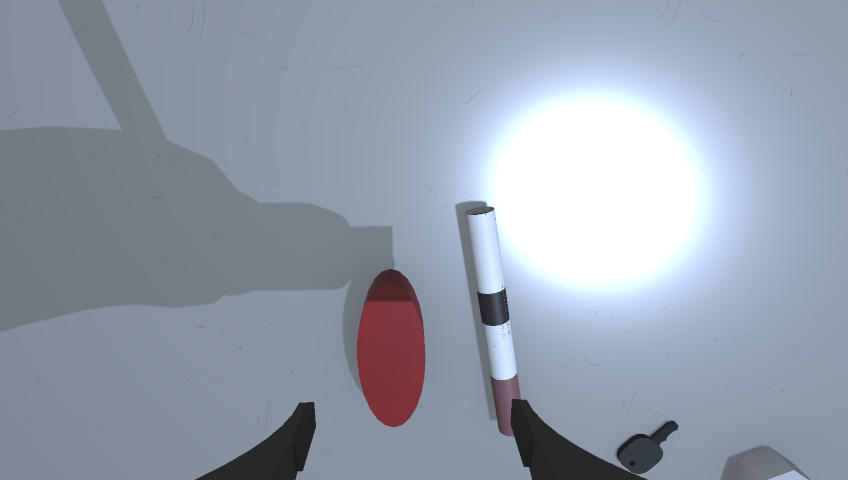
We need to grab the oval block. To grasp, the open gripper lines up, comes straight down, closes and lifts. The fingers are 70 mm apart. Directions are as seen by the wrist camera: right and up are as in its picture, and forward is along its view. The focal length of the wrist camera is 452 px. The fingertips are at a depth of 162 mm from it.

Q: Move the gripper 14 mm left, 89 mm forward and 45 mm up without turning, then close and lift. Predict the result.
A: A finger catches its edge, and pushes it aside.

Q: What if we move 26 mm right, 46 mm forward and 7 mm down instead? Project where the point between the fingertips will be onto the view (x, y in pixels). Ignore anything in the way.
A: (472, 389)

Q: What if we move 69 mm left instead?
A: (220, 412)
